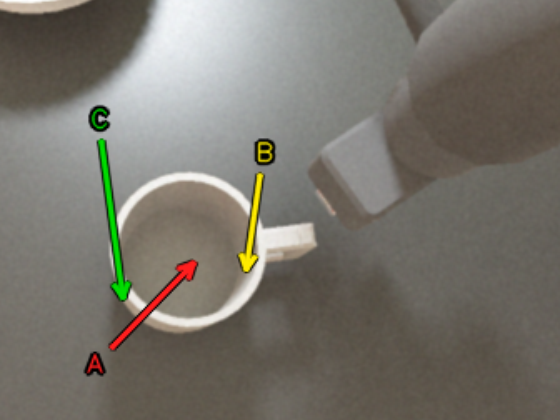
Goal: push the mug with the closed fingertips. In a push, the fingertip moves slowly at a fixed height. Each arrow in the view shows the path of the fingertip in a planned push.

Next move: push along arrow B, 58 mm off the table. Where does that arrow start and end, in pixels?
From (260, 175) to (246, 269)

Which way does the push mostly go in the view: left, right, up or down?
down

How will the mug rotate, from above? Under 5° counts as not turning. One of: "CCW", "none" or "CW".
CW
